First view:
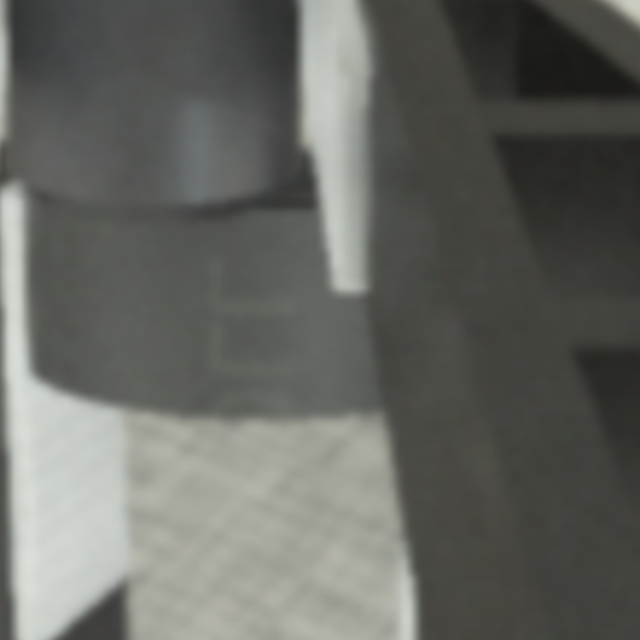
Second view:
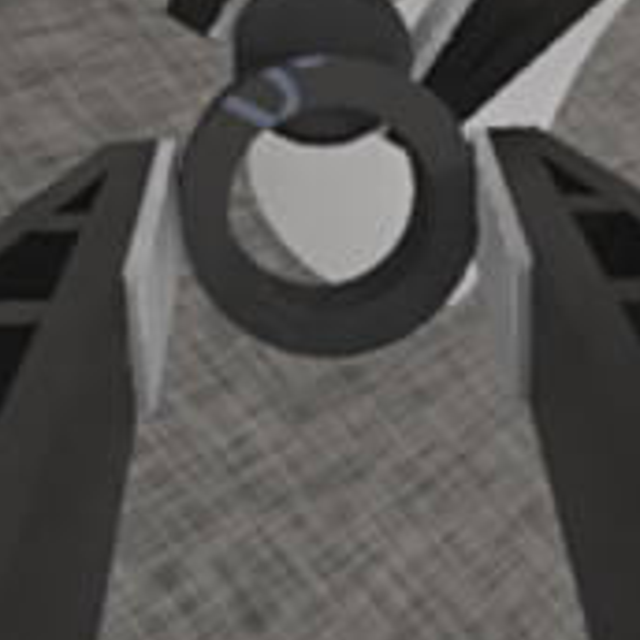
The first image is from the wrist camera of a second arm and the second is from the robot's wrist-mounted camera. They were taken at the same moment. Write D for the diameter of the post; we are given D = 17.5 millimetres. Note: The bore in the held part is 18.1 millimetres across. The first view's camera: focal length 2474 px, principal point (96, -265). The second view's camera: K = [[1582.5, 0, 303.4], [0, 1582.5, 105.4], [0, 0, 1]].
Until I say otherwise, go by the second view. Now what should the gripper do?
Tilt the held part's tail end 3° left and 7° down in the image, pivoting on its leading end. Shift the held part 0.6 mm right and 12.1 mm up in the image. Then slide it straight on.
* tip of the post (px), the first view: (153, 190)
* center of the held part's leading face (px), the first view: (242, 171)
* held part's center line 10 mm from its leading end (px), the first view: (240, 329)
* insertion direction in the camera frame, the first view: [-0.01, -1.00, -0.09]
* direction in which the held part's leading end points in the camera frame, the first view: [0.01, -1.00, 0.03]
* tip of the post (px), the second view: (323, 62)
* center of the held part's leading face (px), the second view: (318, 190)
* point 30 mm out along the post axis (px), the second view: (344, 126)
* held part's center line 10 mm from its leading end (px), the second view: (329, 204)
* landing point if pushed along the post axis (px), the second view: (317, 185)
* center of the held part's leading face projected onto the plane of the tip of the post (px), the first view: (242, 143)
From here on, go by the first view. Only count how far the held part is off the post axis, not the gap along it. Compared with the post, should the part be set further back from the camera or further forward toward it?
Further forward
